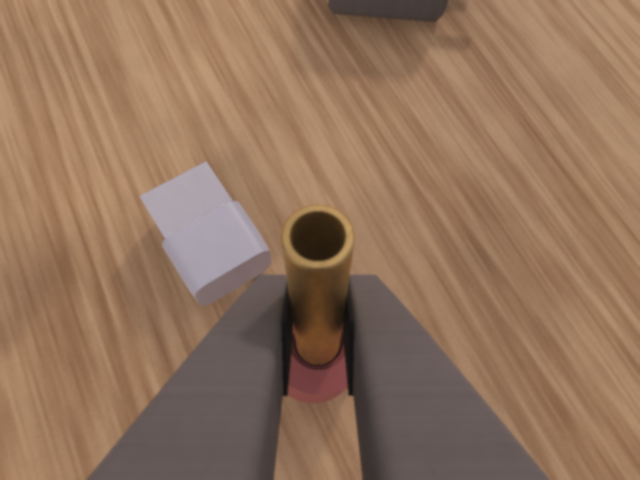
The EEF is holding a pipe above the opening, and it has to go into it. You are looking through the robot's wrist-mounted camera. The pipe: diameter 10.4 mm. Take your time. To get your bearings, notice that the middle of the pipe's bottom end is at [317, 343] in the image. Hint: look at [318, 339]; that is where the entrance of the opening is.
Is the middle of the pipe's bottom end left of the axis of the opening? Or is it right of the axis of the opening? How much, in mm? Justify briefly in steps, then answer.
Leading end at [317, 343], opening at [318, 339]
Gap along the axis ≈ 0.6 mm
Pushed straight in, it lands at [317, 343]
Its miss has a component of 0.7 px left
Scale that way ≈ 4.11 px/mm
Offset = 0.7 / 4.11 = 0.2 mm
Answer: left, 0.2 mm
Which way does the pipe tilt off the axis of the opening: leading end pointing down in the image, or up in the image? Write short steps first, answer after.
Leading end at [317, 343]
50 mm back along its center line: [317, 258]
If it were straight, that would be at [337, 281]
The difference has a component of 23.2 px up in the image
At about 6.26 px/mm, that's 23.2 / 6.26 = 3.7 mm
Its tail end leans asin(3.7 / 50) = 4° that way, so its leading end points down in the image
Answer: down
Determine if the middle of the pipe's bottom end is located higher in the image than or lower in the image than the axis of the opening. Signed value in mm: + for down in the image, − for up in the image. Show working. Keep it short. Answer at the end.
Leading end at [317, 343], opening at [318, 339]
Gap along the axis ≈ 0.6 mm
Pushed straight in, it lands at [317, 343]
Its miss has a component of 4.5 px down in the image
Scale that way ≈ 4.13 px/mm
Offset = 4.5 / 4.13 = 1.1 mm
Answer: +1.1
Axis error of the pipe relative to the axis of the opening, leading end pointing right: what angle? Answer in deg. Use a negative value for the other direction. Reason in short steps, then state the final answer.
Leading end at [317, 343]
50 mm back along its center line: [317, 258]
If it were straight, that would be at [337, 281]
The difference has a component of 19.4 px left
At about 6.57 px/mm, that's 19.4 / 6.57 = 3.0 mm
Its tail end leans asin(3.0 / 50) = 3° that way, so its leading end points right
Answer: +3
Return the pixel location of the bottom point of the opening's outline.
[318, 365]
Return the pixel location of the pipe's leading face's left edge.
[296, 343]
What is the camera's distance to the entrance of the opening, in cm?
12.6 cm
